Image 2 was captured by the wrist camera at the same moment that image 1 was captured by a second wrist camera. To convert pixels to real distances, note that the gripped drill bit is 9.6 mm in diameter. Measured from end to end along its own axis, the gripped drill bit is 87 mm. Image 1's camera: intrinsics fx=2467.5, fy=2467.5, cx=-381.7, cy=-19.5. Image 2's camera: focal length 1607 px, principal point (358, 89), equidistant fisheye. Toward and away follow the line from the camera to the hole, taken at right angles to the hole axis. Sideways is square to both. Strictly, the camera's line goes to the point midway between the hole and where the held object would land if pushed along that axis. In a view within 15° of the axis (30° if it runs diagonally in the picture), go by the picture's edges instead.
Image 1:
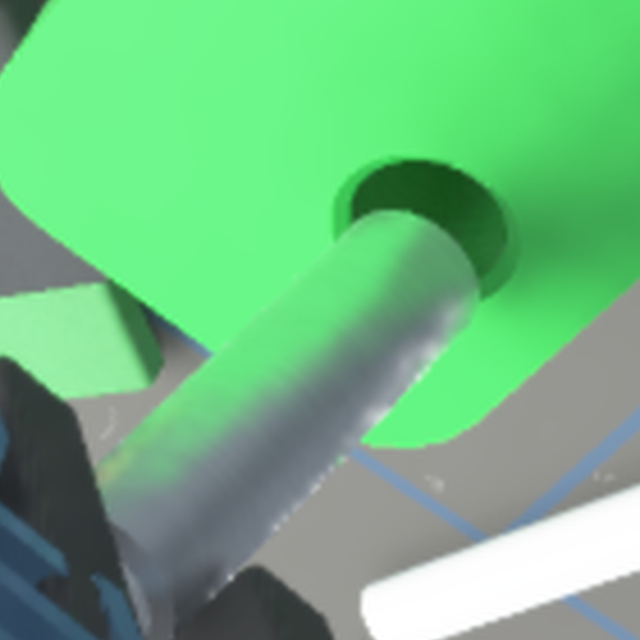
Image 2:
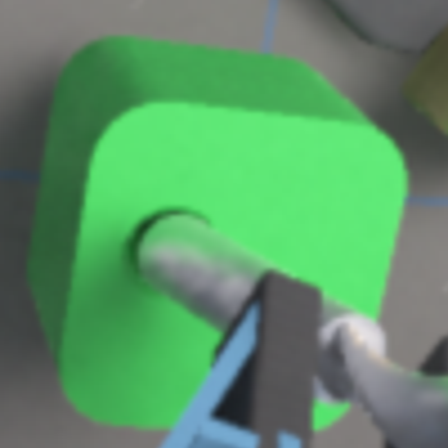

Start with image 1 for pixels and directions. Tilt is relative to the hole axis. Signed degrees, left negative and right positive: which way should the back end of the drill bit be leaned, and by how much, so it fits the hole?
+15°
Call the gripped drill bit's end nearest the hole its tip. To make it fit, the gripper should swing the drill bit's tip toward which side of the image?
Left
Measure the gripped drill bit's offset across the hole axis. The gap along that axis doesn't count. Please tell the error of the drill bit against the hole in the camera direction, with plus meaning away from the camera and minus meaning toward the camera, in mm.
+1 mm
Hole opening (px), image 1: (423, 233)
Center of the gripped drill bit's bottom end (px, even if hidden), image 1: (415, 270)
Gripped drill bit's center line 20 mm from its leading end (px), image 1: (262, 422)
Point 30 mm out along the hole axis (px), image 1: (318, 526)
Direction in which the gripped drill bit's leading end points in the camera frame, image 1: [0.67, -0.38, 0.64]
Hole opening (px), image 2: (171, 253)
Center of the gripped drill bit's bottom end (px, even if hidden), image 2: (171, 251)
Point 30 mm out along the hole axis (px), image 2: (231, 360)
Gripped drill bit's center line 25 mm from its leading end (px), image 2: (278, 318)
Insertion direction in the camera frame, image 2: [-0.31, -0.28, 0.91]
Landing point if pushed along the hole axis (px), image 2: (167, 243)
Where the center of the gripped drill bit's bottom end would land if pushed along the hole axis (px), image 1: (422, 249)
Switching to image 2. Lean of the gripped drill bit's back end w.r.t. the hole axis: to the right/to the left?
Right
